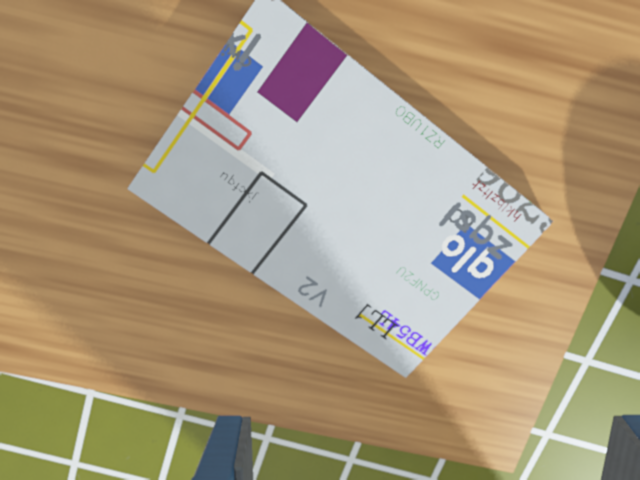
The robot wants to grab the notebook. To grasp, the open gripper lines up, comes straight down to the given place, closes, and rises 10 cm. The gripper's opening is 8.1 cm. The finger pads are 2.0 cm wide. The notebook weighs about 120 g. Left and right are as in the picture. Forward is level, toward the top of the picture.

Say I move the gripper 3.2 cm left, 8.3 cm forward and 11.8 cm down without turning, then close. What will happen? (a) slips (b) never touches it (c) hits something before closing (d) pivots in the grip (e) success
a

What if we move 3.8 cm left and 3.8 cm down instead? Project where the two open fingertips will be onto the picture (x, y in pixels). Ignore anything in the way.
(133, 363) and (416, 363)

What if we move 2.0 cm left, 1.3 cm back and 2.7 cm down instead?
(190, 425) and (483, 424)

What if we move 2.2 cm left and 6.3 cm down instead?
(202, 320) and (451, 320)

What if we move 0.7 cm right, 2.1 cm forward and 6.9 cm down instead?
(292, 254) and (543, 253)
